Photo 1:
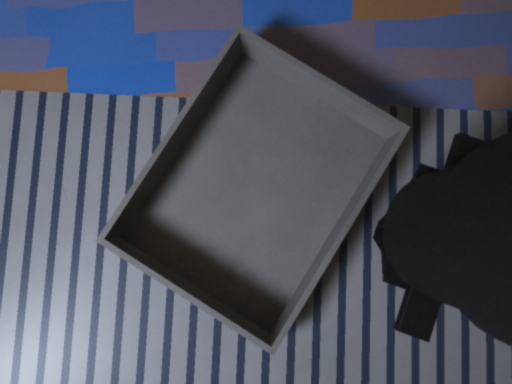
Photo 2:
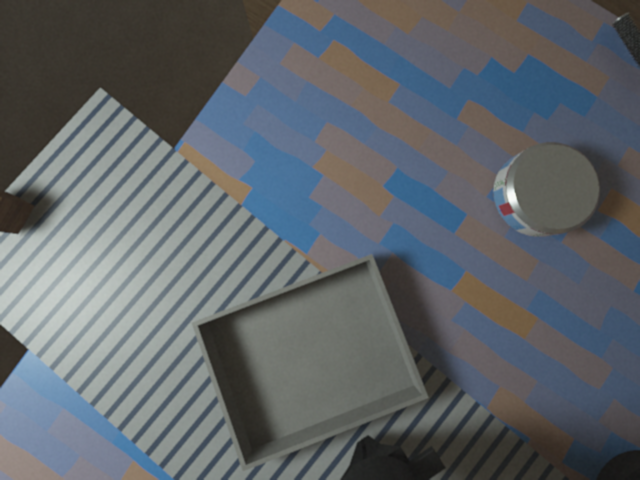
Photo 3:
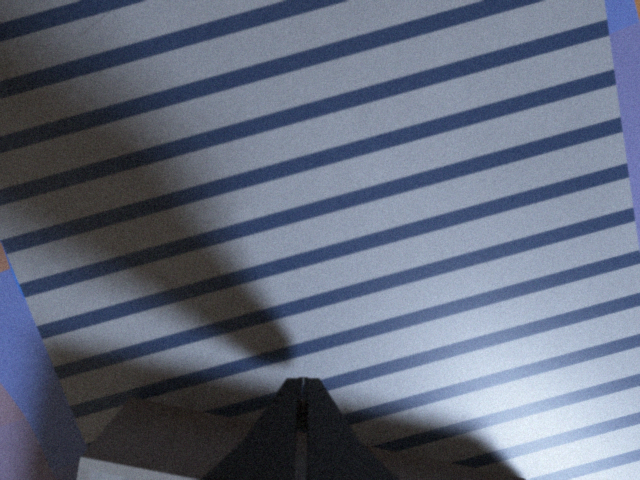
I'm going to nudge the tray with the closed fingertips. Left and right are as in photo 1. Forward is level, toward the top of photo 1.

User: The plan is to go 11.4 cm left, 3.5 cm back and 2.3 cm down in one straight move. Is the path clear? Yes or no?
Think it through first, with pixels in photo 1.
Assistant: Path of the gripper's tip: (382, 232) to (221, 278)
Height above the table: 1.1 cm to -1.2 cm
After 2.2 cm, a finger hits the tray at (354, 220).
Answer: No
